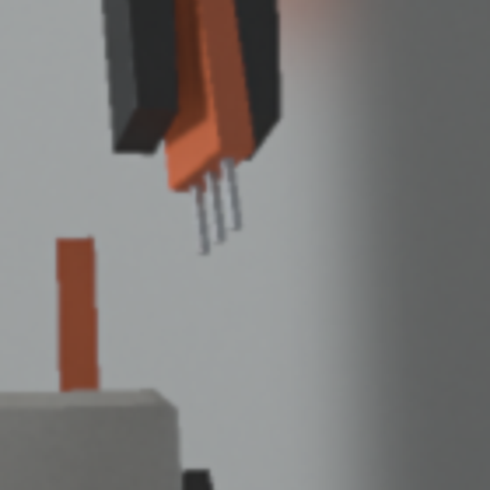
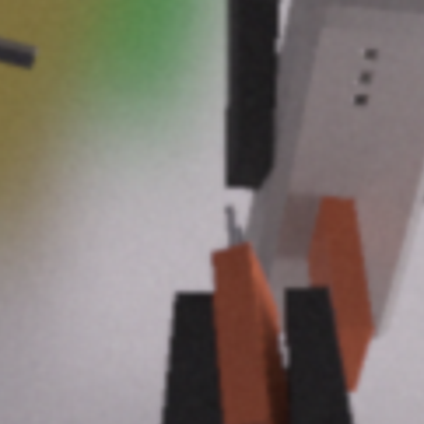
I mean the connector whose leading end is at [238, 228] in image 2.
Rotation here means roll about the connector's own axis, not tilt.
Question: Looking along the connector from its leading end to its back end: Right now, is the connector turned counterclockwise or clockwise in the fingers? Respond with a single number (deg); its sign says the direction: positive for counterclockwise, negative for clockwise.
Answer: -15
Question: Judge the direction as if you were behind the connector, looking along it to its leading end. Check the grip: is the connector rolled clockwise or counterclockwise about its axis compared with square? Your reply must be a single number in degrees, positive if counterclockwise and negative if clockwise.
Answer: 15
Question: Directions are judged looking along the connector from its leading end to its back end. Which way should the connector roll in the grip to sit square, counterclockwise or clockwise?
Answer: Counterclockwise
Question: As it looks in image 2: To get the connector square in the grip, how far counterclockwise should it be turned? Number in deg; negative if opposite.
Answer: -15
